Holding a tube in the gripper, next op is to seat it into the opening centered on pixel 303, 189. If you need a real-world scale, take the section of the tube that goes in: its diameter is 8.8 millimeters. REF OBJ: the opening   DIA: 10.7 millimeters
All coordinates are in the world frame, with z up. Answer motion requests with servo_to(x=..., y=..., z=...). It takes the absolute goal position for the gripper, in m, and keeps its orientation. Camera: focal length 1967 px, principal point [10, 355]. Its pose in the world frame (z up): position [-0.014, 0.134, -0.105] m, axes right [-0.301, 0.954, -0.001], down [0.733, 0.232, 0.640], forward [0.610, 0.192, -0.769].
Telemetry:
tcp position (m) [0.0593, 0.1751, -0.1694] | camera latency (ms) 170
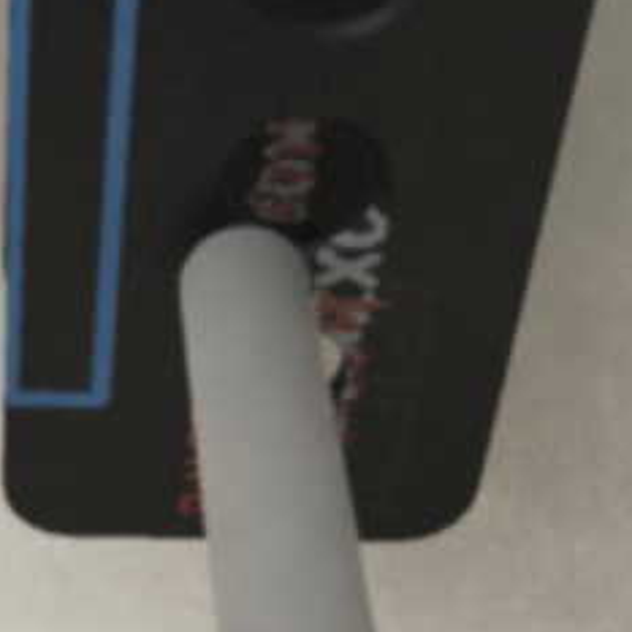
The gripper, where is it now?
[0.0593, 0.1751, -0.1694]
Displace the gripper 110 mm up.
servo_to(x=0.0593, y=0.1751, z=-0.0594)
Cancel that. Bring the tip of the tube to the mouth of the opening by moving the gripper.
servo_to(x=0.0529, y=0.1772, z=-0.1717)
